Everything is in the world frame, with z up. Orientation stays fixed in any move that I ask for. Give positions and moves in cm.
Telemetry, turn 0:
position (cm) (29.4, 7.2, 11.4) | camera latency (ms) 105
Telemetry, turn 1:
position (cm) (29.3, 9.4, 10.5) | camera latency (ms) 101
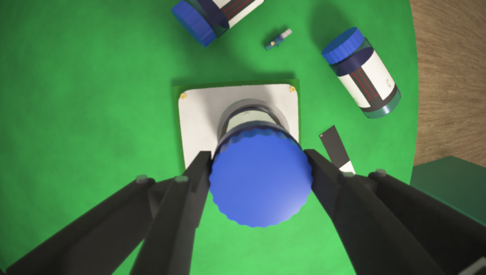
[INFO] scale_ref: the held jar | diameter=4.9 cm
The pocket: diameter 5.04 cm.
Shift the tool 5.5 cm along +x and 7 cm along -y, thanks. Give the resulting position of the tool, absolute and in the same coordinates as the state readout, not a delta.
(34.8, 2.4, 10.5)
